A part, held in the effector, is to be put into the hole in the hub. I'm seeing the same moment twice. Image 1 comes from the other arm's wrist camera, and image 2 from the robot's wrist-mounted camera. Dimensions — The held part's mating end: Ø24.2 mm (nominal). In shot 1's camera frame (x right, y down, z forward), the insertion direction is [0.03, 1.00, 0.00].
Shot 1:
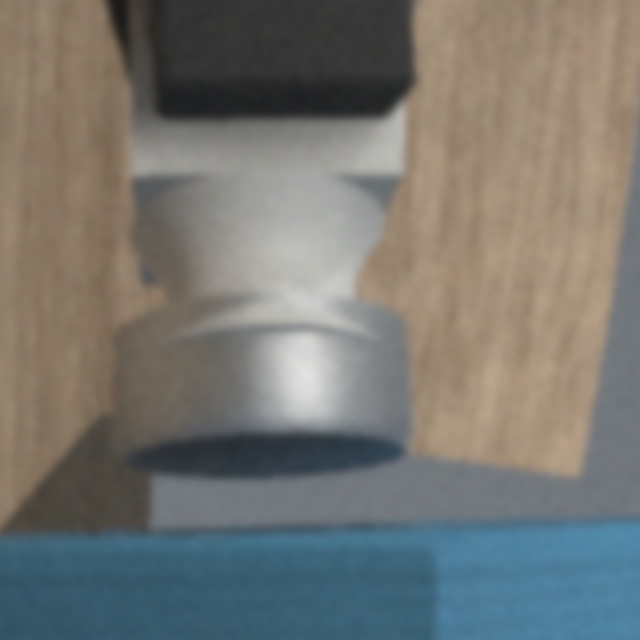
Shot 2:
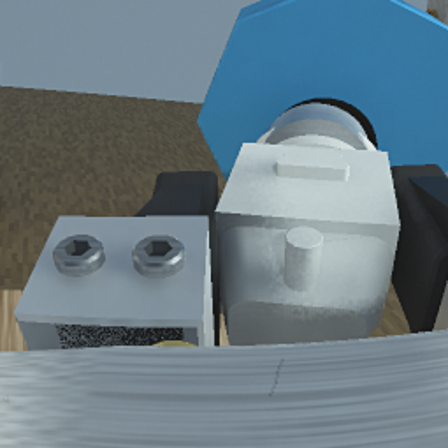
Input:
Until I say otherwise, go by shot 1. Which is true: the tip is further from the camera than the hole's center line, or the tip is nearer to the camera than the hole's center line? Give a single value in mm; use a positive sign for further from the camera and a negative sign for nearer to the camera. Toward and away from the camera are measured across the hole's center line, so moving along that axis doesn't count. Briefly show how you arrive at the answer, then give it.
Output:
Shot 1: tip at [265, 458], hole at [237, 529]
Shot 2: tip at [316, 152], hole at [321, 151]
Let g be the gap along the axis, d the offset away from shot 1's camera, and s the offset to the right in shot 1
s ≈ 2.4 mm
In shot 1 it looks 5.7 mm out along the axis: 1.0 g + 0.01 d = 5.7
In shot 2 it looks -1.2 mm across the axis (right is positive): -0.95 d + 0.3 s = -1.2
Solving: g = 5.7 mm, d = 2.0 mm
So: 2.0

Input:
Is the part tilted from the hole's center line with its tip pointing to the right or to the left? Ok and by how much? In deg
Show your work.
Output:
Tip at [265, 458]
20 mm back along its center line: [255, 224]
If it were straight, that would be at [256, 216]
The difference has a component of 0.7 px to the left
At about 12.02 px/mm, that's 0.7 / 12.02 = 0.1 mm
Its tail end leans asin(0.1 / 20) = 0° that way
So: 0°

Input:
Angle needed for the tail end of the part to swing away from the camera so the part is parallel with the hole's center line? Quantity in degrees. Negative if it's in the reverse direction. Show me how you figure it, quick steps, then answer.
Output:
Tip at [265, 458]
20 mm back along its center line: [255, 224]
If it were straight, that would be at [256, 216]
The difference has a component of 7.0 px further from the camera
At about 2.97 px/mm, that's 7.0 / 2.97 = 2.4 mm
Its tail end leans asin(2.4 / 20) = 7° that way, so its tip points nearer to the camera
So: -7
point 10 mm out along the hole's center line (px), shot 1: [233, 402]
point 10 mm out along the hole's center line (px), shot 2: [325, 171]
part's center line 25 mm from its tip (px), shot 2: [310, 211]
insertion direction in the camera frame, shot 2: [0.08, -0.41, 0.91]
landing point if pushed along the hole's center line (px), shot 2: [314, 141]
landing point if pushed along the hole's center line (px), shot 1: [267, 528]
